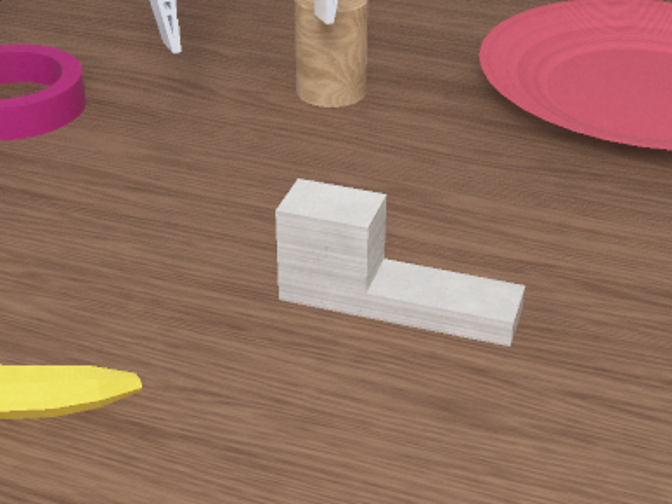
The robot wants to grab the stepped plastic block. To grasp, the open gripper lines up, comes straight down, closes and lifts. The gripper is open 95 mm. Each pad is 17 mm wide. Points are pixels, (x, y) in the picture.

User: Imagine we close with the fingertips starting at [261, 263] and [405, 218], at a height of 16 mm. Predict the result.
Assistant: It slips out as the fingers close.
